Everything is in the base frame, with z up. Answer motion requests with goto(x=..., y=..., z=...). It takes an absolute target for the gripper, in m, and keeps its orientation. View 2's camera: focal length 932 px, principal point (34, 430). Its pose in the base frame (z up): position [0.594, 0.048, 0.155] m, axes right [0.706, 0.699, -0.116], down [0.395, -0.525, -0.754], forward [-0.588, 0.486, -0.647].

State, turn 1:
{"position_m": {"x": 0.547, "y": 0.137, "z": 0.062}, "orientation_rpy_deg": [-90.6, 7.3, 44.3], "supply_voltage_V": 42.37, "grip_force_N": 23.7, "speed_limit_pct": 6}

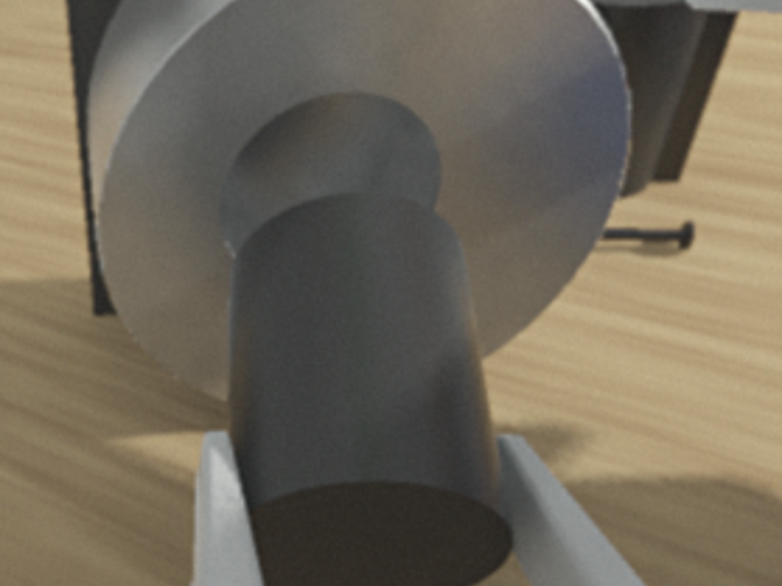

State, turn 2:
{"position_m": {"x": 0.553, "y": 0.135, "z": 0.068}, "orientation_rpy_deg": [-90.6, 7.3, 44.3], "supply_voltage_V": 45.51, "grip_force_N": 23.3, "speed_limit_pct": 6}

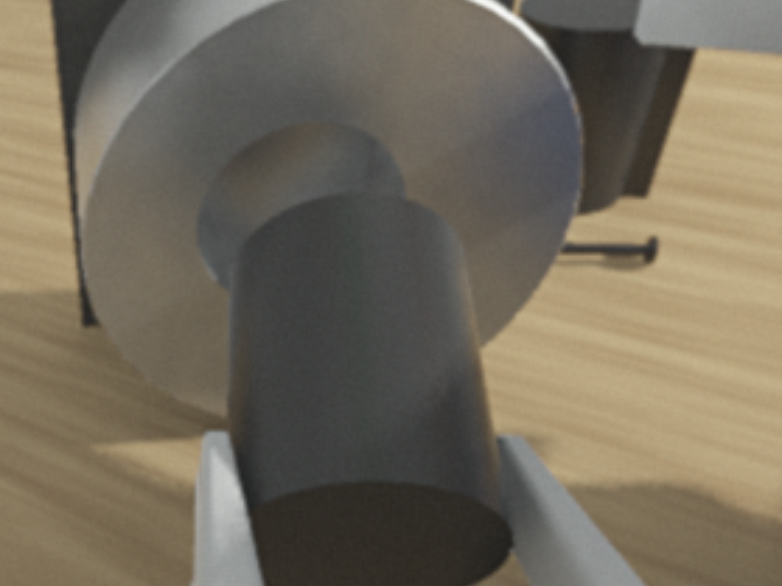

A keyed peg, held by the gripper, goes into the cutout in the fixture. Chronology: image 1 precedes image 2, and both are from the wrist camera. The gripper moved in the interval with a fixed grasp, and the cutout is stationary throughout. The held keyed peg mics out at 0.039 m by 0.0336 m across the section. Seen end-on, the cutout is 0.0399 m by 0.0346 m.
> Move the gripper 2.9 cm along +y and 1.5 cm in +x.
goto(x=0.568, y=0.164, z=0.068)
